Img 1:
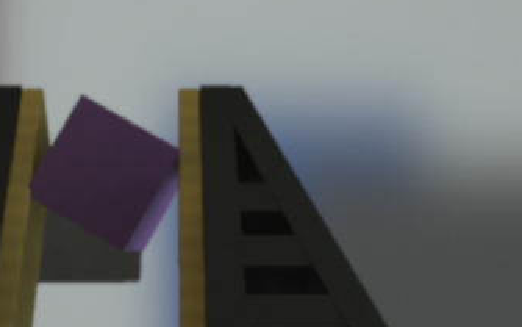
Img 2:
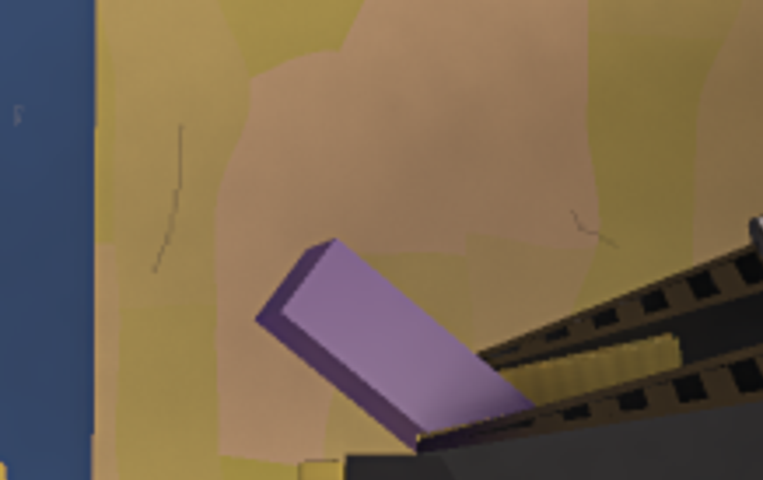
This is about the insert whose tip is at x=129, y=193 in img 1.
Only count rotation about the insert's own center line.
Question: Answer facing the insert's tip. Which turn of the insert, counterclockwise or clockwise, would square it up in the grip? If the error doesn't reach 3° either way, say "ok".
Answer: Clockwise
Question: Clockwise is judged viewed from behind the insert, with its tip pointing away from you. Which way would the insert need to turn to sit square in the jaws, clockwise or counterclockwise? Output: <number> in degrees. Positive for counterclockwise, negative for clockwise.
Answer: 30
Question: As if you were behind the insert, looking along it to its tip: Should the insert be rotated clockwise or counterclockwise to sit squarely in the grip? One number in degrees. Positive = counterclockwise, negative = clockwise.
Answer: 30
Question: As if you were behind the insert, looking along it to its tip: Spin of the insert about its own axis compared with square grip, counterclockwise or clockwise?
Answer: Clockwise
